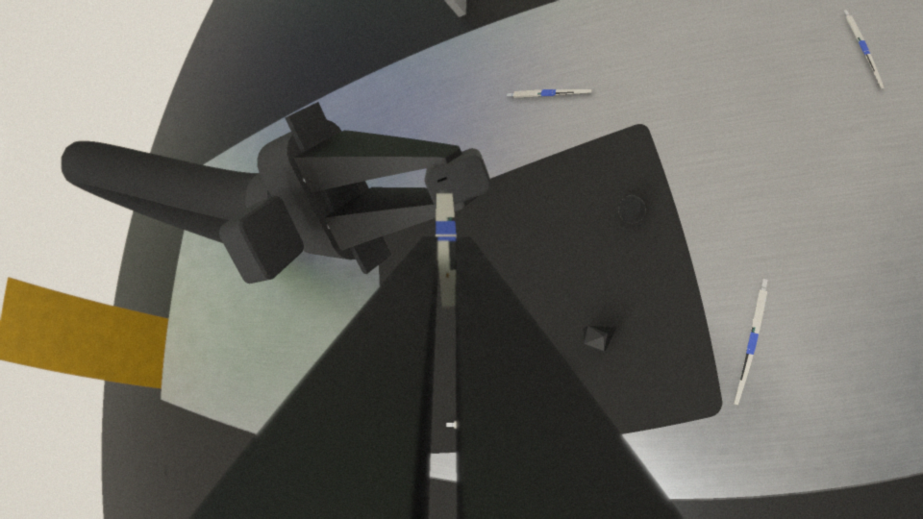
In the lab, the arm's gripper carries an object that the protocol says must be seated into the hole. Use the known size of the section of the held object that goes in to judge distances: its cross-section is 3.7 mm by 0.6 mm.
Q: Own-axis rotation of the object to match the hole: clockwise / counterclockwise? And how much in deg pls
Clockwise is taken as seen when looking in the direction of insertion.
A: Can't tell exactly from this view: probably between 17° counterclockwise and 47° counterclockwise. A closer look or another angle would help.

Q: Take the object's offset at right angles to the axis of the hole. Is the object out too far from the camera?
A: Yes

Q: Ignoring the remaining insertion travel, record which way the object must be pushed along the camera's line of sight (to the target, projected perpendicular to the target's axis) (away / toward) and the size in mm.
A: Toward, 2.3 mm

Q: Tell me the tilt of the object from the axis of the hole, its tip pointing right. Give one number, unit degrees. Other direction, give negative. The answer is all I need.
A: -1

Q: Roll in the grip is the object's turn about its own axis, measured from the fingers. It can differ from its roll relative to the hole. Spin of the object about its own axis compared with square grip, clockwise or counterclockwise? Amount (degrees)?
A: Can't tell exactly from this view: probably between 16° clockwise and 13° counterclockwise. A closer look or another angle would help.

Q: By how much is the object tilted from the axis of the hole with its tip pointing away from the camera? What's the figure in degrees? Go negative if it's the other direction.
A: +1

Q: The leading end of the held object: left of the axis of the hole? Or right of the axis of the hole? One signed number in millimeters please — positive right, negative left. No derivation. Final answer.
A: +1.1

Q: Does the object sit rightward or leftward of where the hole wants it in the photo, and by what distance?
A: Rightward, 1.1 mm

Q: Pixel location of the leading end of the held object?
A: (444, 190)

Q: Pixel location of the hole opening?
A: (442, 179)

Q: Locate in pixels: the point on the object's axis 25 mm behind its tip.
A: (444, 210)

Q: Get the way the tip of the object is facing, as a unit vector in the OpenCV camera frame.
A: [-0.04, -0.41, 0.91]

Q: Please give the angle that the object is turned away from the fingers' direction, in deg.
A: 2°

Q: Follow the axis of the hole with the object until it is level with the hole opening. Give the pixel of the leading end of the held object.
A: (444, 184)
